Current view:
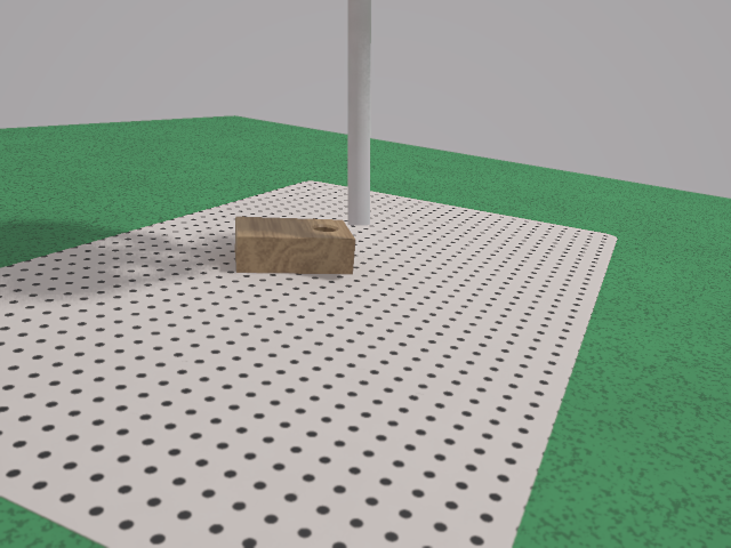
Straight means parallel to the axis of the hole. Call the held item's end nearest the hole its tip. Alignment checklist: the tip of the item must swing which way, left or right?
left
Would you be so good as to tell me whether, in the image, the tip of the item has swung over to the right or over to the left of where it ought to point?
It has swung 4° over to the right.
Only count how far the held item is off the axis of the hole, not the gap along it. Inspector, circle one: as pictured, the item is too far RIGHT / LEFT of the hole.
Right
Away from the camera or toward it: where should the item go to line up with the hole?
Away from it
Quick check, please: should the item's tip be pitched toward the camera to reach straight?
No
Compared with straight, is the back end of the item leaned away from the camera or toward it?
Away from the camera
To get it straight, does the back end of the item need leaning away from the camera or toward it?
Toward the camera
